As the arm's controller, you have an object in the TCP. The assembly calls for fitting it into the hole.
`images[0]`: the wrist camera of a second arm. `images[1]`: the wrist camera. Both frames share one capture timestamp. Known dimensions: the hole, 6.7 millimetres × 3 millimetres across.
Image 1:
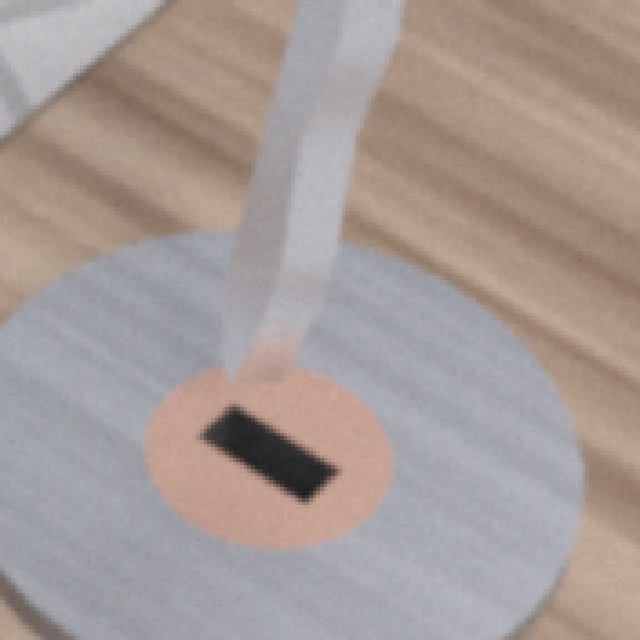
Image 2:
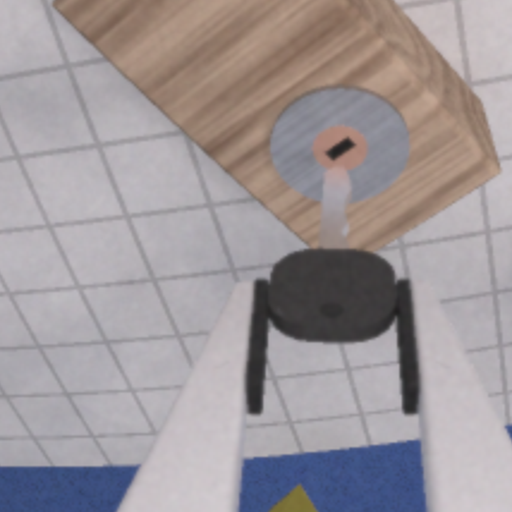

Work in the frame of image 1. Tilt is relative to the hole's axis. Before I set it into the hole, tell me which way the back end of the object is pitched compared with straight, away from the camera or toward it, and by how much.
Away from the camera by 4°

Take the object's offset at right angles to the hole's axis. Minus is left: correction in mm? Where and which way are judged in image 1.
1.6 mm

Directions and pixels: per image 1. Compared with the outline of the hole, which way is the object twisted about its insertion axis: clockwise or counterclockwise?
It's twisted clockwise.

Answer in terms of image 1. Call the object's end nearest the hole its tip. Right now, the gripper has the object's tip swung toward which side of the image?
Left
